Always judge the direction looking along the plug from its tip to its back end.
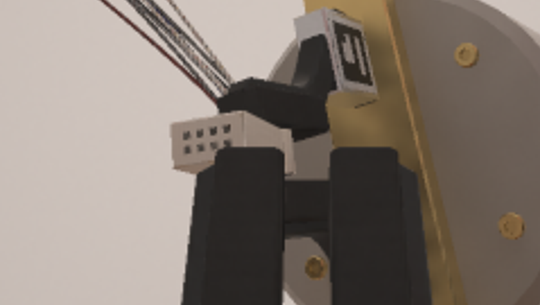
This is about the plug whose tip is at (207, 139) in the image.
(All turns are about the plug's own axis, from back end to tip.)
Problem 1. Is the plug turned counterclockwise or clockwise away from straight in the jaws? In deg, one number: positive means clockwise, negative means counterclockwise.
5

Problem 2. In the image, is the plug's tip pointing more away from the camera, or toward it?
toward

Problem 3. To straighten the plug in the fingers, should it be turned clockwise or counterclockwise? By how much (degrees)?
5° counterclockwise
